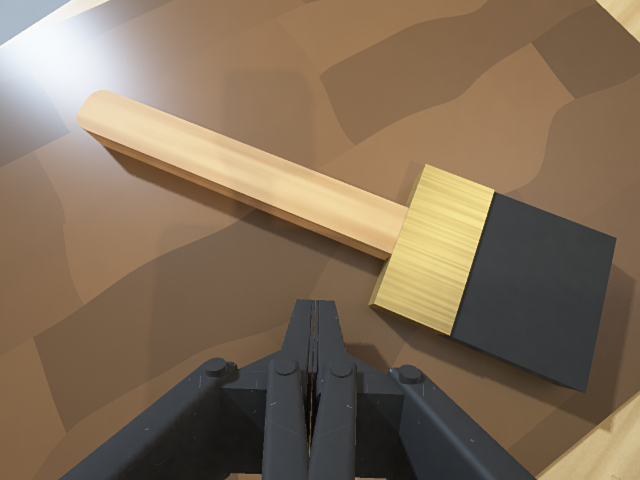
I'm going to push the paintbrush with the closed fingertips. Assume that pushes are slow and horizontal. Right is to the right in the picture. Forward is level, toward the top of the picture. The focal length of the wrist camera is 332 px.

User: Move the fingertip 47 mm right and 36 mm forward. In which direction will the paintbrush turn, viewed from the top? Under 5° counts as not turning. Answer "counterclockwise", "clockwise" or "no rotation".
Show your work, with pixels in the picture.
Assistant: The push goes from (314, 331) to (443, 229).
In the picture, it goes mostly right.
The center of mass is at (387, 231).
The push's line passes below the center of mass.
Pushing right, below the center of mass, turns it counterclockwise.
Answer: counterclockwise
